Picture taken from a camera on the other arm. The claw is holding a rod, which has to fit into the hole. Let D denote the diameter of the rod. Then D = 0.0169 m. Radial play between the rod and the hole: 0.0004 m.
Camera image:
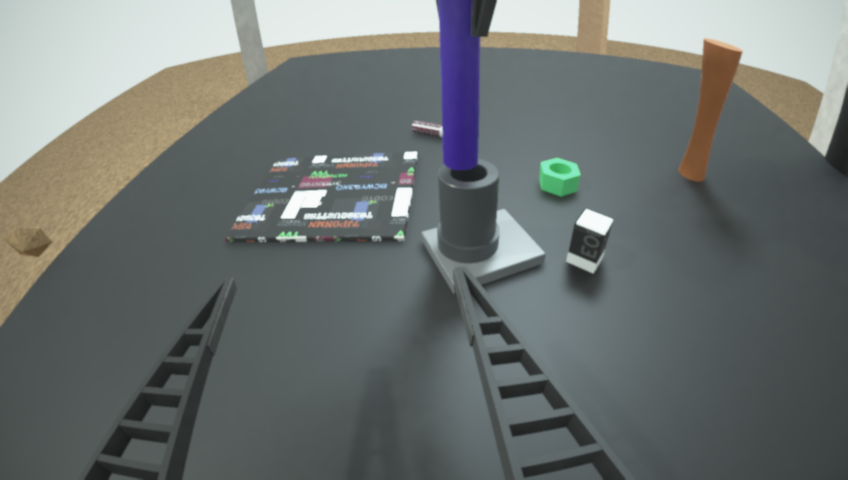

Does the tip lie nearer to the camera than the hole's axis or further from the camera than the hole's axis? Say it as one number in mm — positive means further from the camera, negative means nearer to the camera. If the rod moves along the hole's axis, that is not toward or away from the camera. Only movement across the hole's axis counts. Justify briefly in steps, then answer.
Tip at (460, 161), hole at (468, 172)
Gap along the axis ≈ 4.2 mm
Pushed straight in, it lands at (460, 168)
Its miss has a component of 3.2 px further from the camera
Scale that way ≈ 1.02 px/mm
Offset = 3.2 / 1.02 = 3.1 mm
Answer: +3.1
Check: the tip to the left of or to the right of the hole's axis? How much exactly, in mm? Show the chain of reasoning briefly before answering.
Tip at (460, 161), hole at (468, 172)
Gap along the axis ≈ 4.2 mm
Pushed straight in, it lands at (460, 168)
Its miss has a component of 8.0 px to the left
Scale that way ≈ 2.06 px/mm
Offset = 8.0 / 2.06 = 3.9 mm
Answer: Left, 3.9 mm
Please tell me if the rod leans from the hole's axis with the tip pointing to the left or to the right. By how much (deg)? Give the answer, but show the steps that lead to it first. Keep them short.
Tip at (460, 161)
50 mm back along its center line: (460, 61)
If it were straight, that would be at (458, 60)
The difference has a component of 1.8 px to the right
At about 2.35 px/mm, that's 1.8 / 2.35 = 0.8 mm
Its top leans asin(0.8 / 50) = 1° that way, so its tip points to the left
Answer: Left, 1°
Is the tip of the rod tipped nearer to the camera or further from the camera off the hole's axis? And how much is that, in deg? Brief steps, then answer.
If it were straight, the rod would be seen about 61° from end-on
It's seen about 60° from end-on
Its top leans 61 - 60 = 1° nearer to the camera, so its tip points further from the camera
Answer: Further, 1°
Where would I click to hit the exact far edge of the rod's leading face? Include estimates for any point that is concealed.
(460, 152)
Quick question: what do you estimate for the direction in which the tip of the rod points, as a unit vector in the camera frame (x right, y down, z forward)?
[0.05, 0.76, 0.65]
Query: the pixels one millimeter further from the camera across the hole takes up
1.0
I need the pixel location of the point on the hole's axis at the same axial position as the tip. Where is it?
(468, 164)
